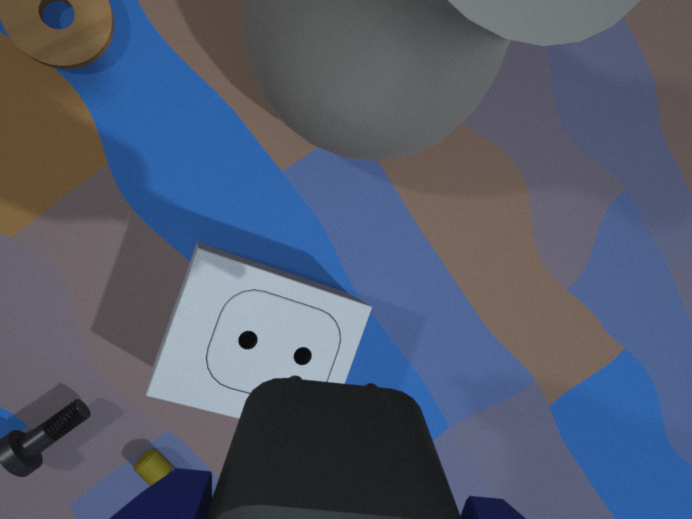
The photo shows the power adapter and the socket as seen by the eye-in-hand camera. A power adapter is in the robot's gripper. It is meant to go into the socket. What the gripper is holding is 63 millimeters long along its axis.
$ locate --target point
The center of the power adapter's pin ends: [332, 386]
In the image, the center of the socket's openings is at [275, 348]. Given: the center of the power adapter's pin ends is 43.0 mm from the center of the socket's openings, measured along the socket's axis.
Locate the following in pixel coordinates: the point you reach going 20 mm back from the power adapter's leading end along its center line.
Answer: [333, 426]

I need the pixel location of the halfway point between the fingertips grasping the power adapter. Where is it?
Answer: [336, 511]

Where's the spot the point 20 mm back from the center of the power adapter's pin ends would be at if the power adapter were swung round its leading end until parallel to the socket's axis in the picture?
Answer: [356, 416]

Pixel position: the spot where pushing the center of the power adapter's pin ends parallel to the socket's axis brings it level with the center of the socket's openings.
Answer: [299, 343]

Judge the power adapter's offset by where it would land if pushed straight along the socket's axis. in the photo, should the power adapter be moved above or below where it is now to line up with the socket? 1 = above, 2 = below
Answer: 2

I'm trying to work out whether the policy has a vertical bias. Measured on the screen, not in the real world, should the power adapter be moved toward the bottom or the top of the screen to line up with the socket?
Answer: Bottom

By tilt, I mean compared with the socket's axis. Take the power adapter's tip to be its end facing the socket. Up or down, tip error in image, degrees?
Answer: Up 5.1°

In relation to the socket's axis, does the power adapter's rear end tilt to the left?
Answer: yes

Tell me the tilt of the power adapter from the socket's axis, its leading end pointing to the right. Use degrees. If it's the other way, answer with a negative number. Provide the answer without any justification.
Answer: 14.3

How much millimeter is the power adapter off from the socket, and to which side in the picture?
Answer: 7.9 mm to the right

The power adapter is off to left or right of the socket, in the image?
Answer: Right

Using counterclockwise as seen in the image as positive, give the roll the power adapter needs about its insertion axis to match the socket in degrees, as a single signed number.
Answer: -14.4

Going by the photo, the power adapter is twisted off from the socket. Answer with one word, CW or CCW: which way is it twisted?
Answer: CCW
